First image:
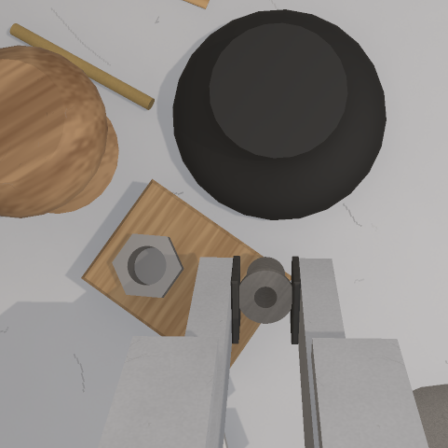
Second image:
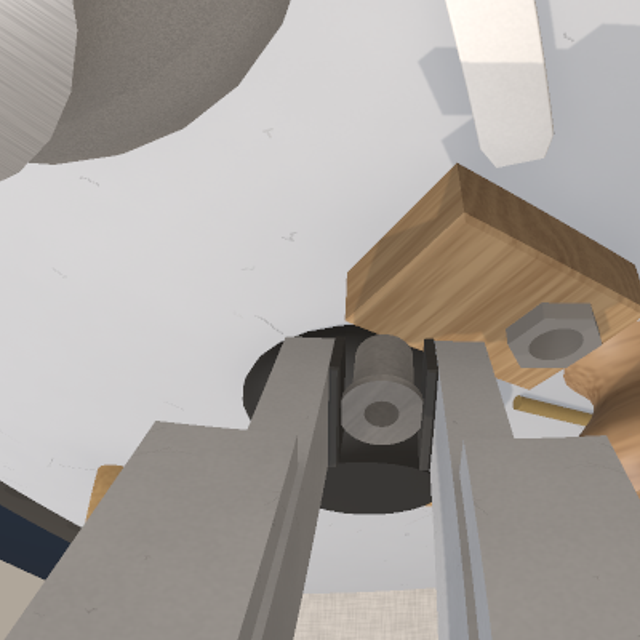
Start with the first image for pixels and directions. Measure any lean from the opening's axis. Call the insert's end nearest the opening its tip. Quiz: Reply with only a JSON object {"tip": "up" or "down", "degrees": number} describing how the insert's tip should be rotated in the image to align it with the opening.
{"tip": "down", "degrees": 21}
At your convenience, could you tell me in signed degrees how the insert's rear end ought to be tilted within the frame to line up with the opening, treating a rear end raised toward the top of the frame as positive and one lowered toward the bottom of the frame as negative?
+21°
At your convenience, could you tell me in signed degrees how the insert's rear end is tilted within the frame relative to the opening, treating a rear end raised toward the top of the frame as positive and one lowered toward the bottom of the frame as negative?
-21°
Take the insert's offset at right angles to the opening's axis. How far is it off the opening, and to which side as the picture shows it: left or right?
40 mm to the right
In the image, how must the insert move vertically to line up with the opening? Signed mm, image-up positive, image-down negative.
+3 mm
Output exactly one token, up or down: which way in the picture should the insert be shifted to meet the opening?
up
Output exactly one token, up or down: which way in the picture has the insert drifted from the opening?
down
